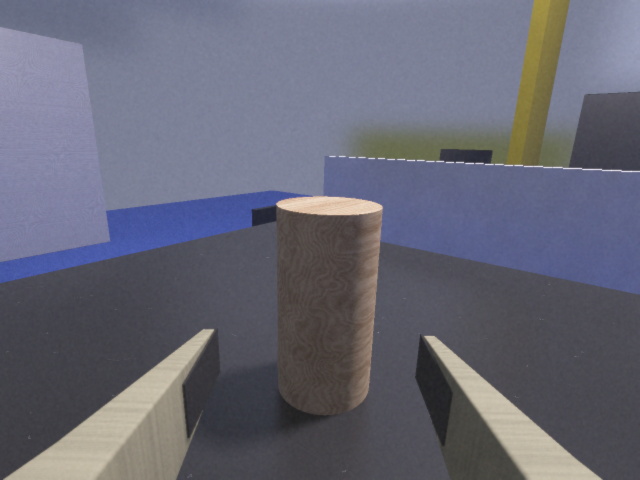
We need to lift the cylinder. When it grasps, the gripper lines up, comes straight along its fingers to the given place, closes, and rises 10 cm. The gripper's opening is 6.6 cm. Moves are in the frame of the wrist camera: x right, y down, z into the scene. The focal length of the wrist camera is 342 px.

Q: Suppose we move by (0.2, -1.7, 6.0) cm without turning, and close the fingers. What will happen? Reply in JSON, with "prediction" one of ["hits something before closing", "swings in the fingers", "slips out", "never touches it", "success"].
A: {"prediction": "never touches it"}
